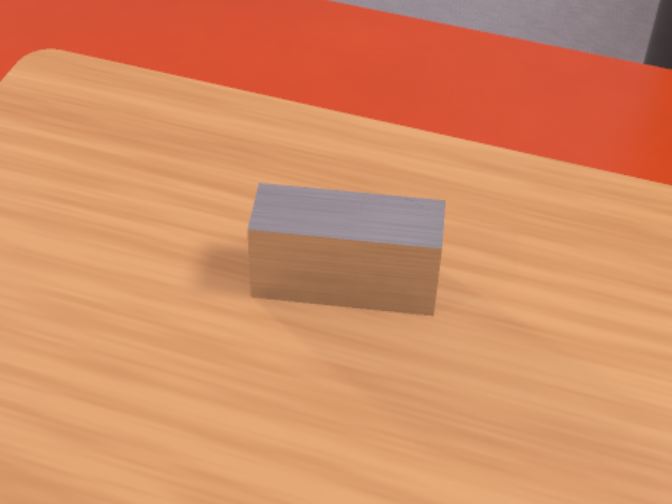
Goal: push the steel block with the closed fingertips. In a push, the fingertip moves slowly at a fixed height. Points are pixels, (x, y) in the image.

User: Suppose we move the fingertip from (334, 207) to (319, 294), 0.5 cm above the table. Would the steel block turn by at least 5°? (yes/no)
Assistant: yes
